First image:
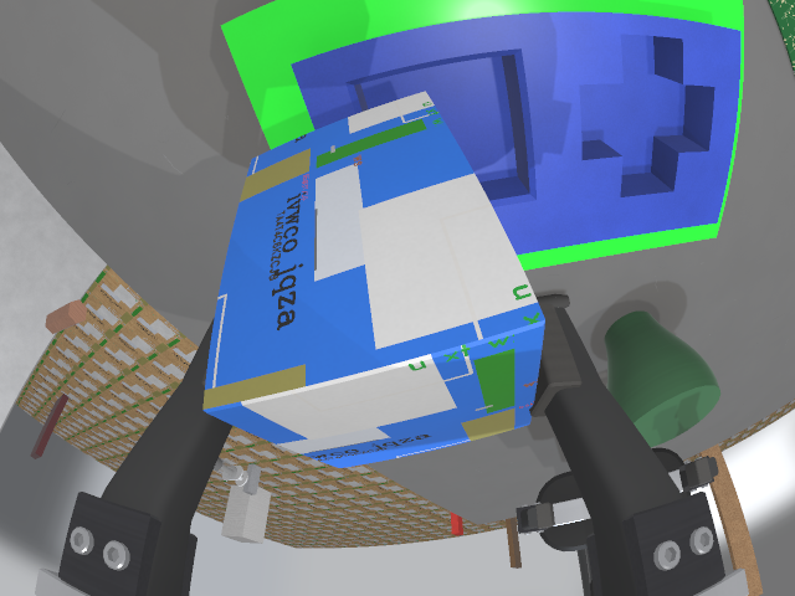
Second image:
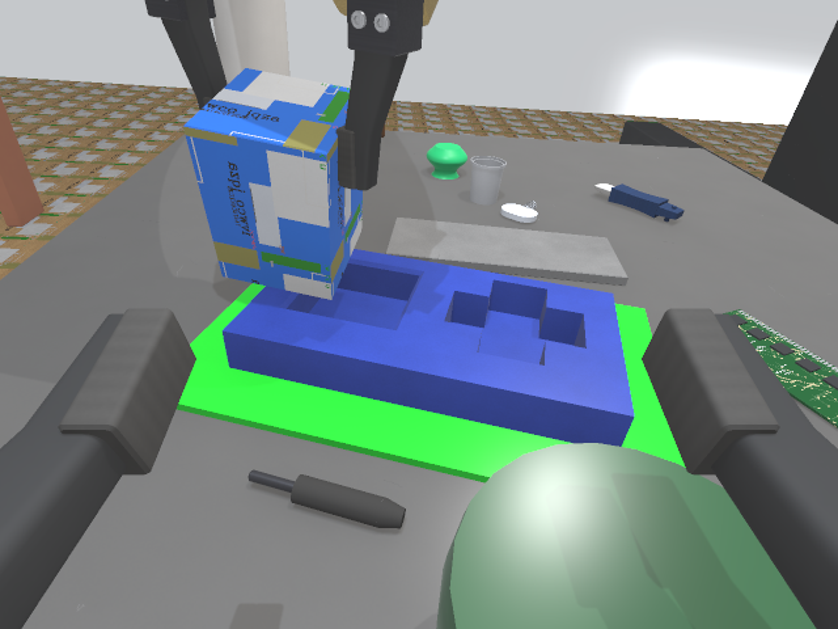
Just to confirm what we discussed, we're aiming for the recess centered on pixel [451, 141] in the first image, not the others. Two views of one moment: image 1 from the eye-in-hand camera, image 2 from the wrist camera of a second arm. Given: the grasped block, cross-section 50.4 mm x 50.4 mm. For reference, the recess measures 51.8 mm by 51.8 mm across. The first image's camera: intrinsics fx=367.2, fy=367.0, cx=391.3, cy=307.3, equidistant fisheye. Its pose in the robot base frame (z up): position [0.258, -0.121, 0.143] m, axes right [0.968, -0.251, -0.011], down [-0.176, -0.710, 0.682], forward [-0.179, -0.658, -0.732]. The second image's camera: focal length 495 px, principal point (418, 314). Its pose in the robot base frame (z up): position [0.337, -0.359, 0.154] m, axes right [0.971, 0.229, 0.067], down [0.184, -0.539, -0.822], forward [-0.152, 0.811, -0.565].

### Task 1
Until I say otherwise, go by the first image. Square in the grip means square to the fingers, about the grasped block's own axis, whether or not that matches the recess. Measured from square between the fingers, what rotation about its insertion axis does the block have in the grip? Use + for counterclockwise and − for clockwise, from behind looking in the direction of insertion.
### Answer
18°
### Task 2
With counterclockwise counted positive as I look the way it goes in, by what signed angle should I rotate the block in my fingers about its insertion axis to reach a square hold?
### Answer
-18°
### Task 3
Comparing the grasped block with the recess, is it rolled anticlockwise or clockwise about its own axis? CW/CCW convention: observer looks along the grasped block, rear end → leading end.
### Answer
anticlockwise
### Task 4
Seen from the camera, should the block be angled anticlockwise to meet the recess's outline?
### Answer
No
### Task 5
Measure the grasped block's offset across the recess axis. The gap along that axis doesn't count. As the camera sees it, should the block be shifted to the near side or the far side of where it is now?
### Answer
the near side
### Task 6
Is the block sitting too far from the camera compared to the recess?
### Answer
Yes
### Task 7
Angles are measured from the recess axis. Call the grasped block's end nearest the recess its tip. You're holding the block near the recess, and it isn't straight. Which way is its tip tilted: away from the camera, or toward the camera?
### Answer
toward
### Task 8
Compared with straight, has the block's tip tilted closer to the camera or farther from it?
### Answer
Closer to the camera.
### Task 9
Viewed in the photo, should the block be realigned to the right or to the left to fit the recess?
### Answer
Right
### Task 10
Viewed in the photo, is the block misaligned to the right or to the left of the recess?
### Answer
Left
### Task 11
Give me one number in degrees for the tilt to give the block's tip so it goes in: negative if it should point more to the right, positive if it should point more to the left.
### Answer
-7°
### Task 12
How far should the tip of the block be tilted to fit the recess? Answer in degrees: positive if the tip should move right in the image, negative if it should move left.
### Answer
+7°
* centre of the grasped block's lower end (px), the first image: (366, 190)
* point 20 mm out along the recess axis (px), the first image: (460, 162)
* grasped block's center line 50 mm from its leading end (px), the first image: (388, 328)
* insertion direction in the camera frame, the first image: [0.01, -0.68, 0.73]
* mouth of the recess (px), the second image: (357, 288)
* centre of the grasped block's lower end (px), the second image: (296, 252)
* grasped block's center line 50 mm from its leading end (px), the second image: (287, 159)
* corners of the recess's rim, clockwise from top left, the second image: (327, 256), (420, 272), (393, 327), (285, 306)
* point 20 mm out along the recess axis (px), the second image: (357, 252)
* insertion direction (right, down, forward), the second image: [-0.07, 0.82, 0.57]
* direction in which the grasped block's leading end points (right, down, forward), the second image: [-0.11, 0.66, 0.74]
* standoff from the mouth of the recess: 16 mm
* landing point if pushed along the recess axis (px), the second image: (299, 281)
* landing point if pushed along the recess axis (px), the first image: (370, 170)
